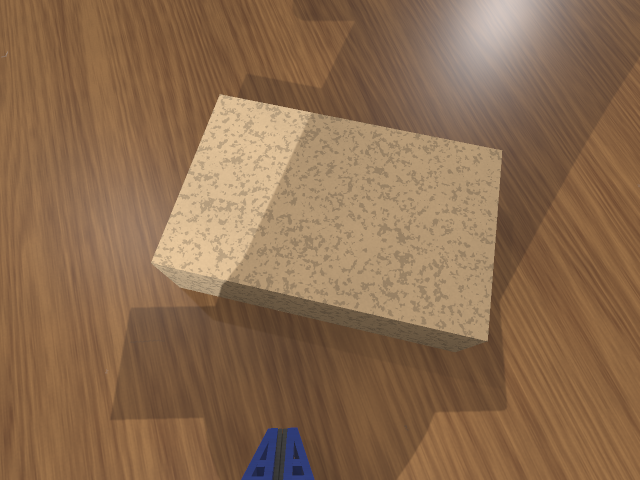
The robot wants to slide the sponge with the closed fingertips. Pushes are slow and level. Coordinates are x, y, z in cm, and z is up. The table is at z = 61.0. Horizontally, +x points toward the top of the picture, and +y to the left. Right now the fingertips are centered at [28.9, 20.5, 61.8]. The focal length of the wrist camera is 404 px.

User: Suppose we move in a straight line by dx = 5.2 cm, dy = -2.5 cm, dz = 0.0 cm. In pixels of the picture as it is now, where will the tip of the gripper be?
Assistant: [356, 278]

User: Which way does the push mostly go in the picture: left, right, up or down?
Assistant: up

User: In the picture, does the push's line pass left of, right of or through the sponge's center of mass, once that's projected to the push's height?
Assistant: Right of it

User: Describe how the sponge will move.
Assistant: It slides, and turns counterclockwise by about 15° (seen from above).

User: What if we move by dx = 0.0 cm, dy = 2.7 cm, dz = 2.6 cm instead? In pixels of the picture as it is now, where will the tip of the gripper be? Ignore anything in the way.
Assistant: [172, 443]

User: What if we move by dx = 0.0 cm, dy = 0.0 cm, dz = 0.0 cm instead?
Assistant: [283, 434]

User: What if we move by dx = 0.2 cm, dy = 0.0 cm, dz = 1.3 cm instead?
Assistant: [280, 428]
